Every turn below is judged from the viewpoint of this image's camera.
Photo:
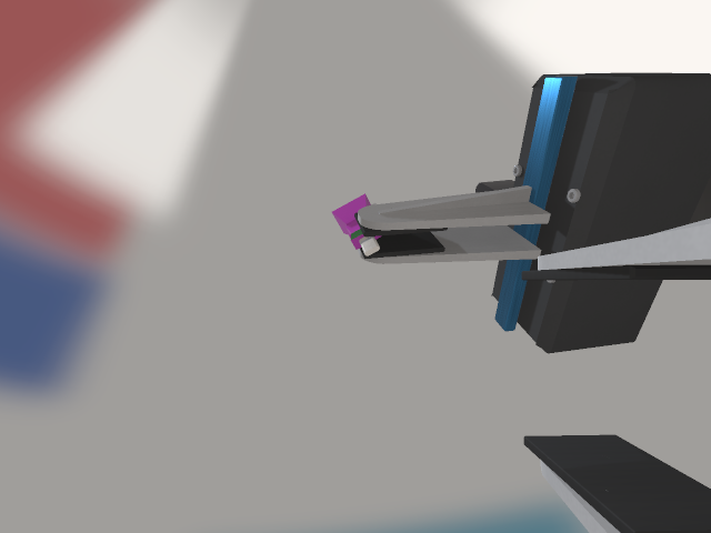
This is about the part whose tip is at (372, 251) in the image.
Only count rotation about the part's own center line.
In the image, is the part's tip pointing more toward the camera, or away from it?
Toward

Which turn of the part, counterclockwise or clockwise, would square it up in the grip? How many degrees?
Clockwise, 26°
